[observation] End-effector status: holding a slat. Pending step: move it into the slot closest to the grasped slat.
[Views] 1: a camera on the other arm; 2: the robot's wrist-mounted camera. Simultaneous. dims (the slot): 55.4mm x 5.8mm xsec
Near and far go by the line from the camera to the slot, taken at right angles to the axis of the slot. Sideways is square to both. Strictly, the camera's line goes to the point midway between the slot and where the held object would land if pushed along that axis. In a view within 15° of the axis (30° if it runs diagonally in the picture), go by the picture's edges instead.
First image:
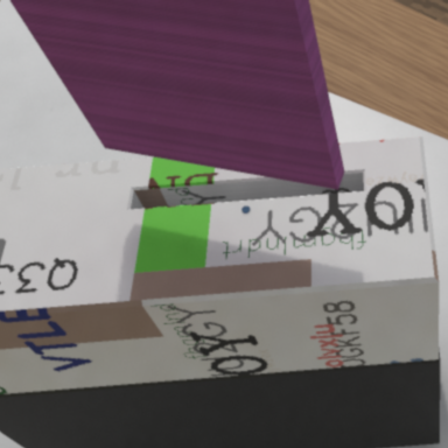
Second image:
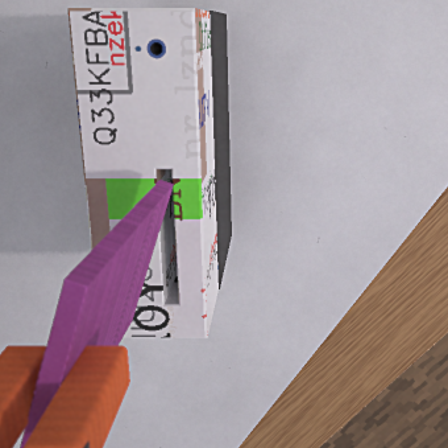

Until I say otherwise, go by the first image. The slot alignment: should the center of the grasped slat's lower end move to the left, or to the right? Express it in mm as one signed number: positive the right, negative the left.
+3.1
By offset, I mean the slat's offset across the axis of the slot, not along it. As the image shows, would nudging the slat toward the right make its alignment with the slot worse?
No
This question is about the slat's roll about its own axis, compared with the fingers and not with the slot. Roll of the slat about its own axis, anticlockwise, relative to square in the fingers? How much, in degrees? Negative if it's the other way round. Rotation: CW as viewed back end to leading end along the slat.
-19
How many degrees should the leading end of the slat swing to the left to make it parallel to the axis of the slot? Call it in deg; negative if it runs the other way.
+2
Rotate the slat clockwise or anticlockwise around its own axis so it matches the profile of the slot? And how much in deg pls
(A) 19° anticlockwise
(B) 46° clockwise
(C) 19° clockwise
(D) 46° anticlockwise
A
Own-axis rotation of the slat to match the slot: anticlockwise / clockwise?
anticlockwise
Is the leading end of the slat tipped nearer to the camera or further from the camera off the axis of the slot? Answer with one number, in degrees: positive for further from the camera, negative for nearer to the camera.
+1
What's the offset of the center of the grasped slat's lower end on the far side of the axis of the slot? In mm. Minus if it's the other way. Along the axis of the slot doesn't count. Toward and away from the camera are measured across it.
-3.5
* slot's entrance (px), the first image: [247, 189]
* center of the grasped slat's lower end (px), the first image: [222, 160]
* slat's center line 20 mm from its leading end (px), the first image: [192, 92]
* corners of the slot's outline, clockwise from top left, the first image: [132, 188], [363, 171], [363, 189], [129, 208]
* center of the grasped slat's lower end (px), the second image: [145, 252]
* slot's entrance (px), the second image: [167, 239]
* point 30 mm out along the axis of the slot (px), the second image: [147, 278]
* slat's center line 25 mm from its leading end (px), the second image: [121, 287]
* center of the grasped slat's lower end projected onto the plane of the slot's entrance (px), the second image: [156, 235]
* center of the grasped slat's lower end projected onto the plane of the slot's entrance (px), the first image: [238, 204]
